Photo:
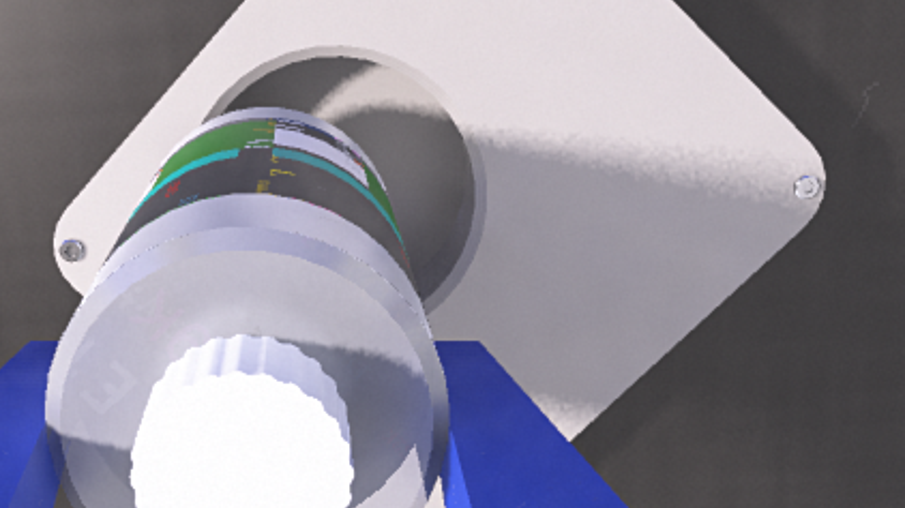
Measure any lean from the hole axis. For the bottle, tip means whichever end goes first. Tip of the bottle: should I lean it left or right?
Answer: Right.
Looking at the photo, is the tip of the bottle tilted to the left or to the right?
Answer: To the left.
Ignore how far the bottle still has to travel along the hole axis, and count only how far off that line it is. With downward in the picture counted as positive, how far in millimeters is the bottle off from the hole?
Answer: +5.2 mm
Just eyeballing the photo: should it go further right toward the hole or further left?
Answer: It should go further right.
